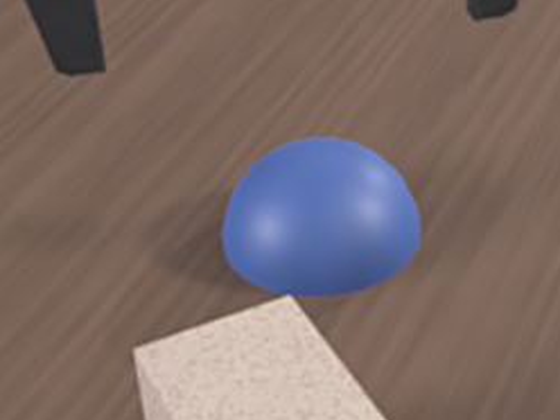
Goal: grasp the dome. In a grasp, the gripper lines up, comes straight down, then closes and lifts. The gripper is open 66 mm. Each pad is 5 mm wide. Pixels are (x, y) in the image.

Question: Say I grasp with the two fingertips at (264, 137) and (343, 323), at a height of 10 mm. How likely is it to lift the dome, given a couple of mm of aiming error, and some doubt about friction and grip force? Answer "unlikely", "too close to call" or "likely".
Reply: too close to call
